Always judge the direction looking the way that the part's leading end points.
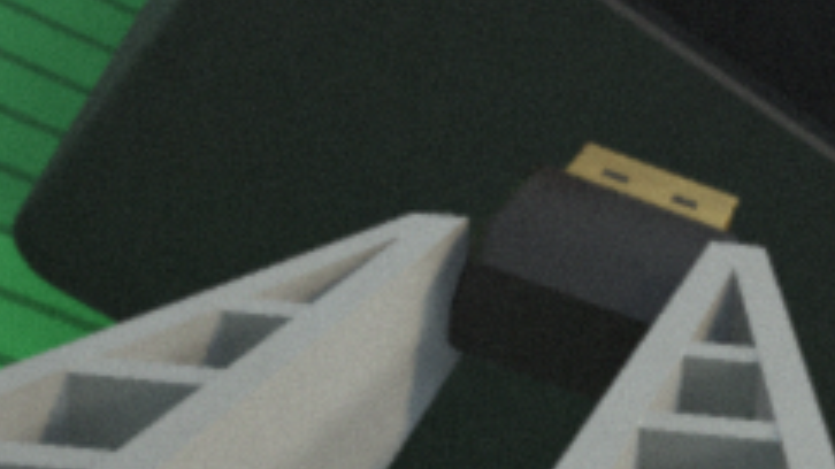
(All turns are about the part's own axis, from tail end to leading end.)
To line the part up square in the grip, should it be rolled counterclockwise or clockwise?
counterclockwise
